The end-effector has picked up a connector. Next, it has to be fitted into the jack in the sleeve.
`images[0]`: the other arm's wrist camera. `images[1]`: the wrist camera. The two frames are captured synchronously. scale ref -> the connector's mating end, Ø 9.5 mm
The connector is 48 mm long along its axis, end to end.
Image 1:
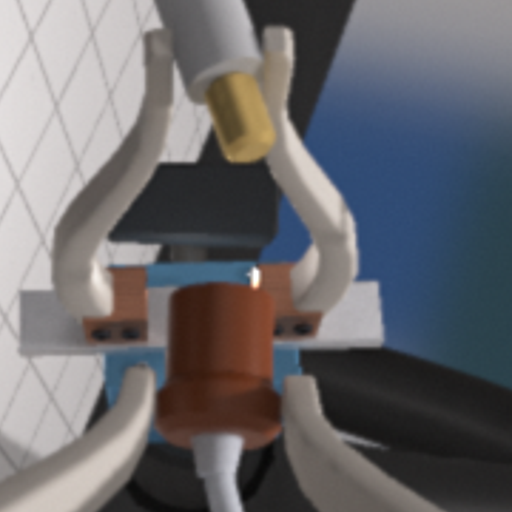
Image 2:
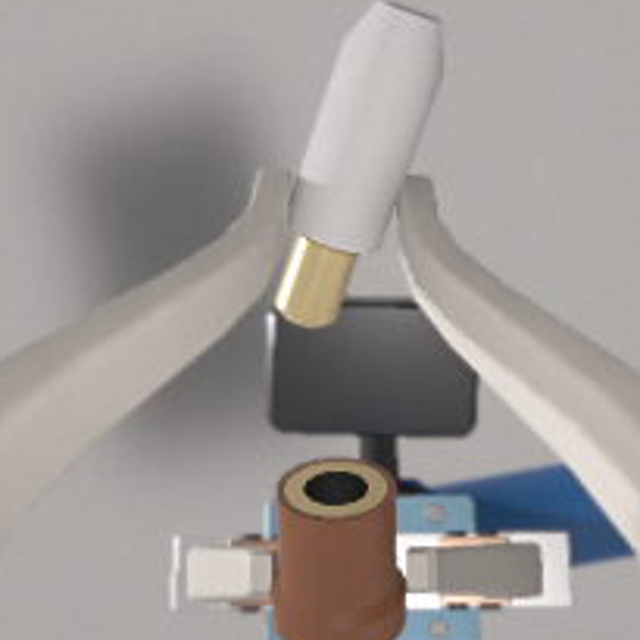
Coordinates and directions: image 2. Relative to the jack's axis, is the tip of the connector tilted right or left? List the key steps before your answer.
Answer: Tip at x=302, y=317
30 mm back along its center line: x=368, y=130
If it were straight, that would be at x=295, y=121
The difference has a component of 72.2 px right
At about 7.05 px/mm, that's 72.2 / 7.05 = 10.2 mm
Its back end leans asin(10.2 / 30) = 20° that way, so its tip points left
Answer: left

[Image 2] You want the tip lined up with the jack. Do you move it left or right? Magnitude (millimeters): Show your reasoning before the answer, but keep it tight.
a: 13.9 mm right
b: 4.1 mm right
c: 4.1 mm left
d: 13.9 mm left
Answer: Tip at x=302, y=317, jack at x=336, y=488
Gap along the axis ≈ 24.7 mm
Pushed straight in, it lands at x=308, y=465
Its miss has a component of 27.1 px left
Scale that way ≈ 6.58 px/mm
Offset = 27.1 / 6.58 = 4.1 mm
Answer: b

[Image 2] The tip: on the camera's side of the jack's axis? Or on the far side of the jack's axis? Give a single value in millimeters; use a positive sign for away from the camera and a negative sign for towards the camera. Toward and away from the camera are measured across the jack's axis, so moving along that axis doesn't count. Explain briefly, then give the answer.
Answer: Tip at x=302, y=317, jack at x=336, y=488
Gap along the axis ≈ 24.7 mm
Pushed straight in, it lands at x=308, y=465
Its miss has a component of 24.1 px away from the camera
Scale that way ≈ 3.48 px/mm
Offset = 24.1 / 3.48 = 6.9 mm
Answer: 6.9
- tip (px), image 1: x=252, y=152
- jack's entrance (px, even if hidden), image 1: x=221, y=301
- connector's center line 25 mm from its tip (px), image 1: x=207, y=28
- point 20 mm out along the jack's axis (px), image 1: x=224, y=194
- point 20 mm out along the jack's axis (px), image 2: x=332, y=366
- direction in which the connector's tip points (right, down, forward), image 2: [-0.32, 0.92, 0.24]
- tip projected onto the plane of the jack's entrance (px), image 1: x=250, y=288

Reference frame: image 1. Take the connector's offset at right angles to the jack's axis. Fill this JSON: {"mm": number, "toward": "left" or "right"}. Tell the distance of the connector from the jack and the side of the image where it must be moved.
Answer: {"mm": 4.8, "toward": "left"}
